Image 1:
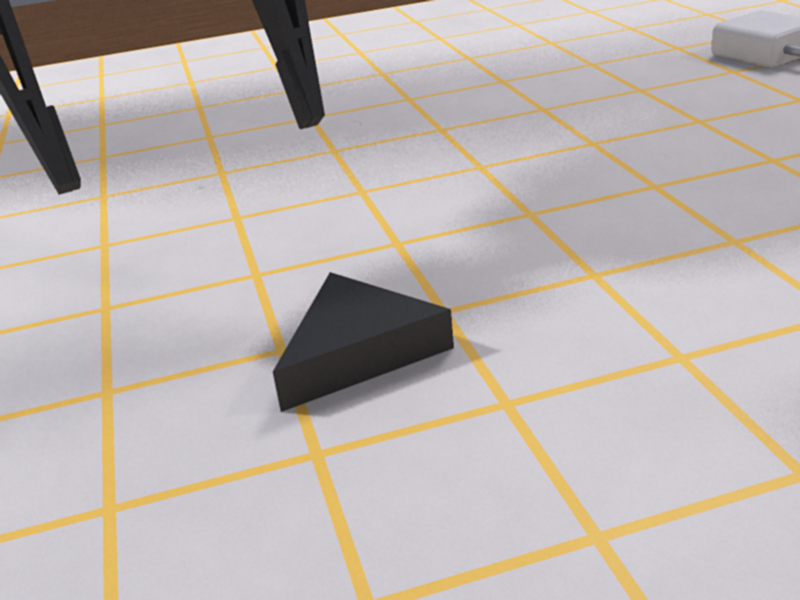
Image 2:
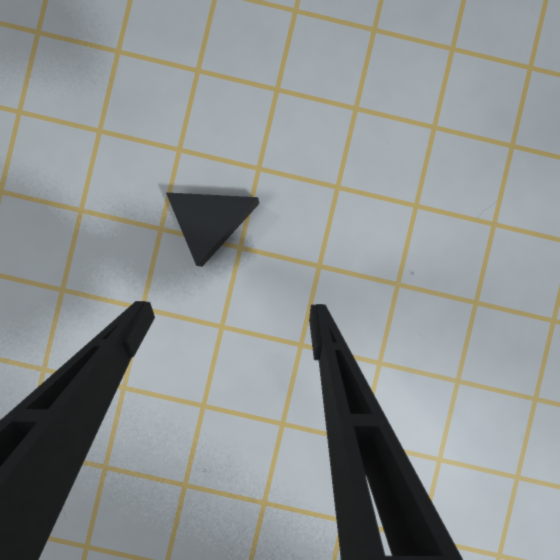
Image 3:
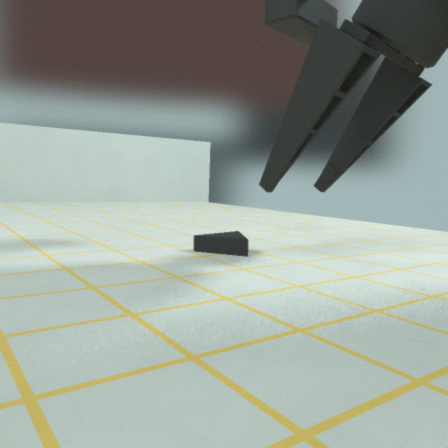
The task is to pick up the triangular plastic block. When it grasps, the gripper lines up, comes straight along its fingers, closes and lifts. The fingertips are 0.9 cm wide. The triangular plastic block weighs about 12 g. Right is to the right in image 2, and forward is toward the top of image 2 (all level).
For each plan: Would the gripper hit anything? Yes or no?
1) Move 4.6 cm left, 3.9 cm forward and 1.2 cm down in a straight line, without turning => No
